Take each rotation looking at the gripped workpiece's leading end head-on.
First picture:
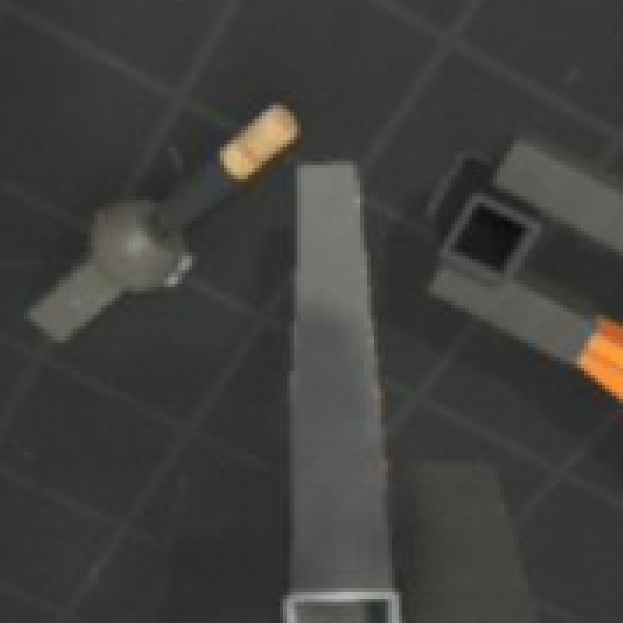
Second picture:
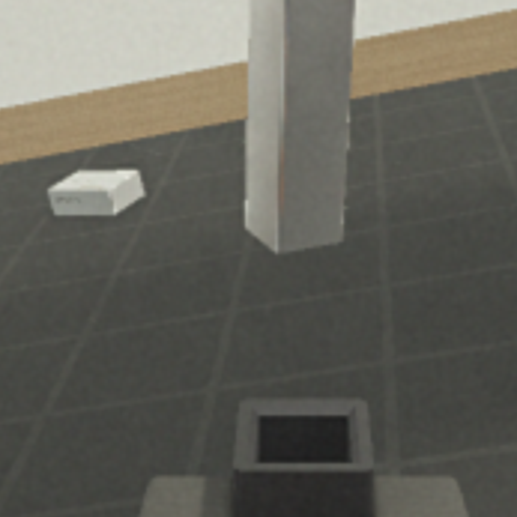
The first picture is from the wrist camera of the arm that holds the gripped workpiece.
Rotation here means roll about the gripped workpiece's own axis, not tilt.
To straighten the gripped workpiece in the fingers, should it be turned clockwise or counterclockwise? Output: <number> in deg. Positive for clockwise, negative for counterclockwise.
0
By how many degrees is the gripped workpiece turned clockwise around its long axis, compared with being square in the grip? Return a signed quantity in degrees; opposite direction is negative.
0
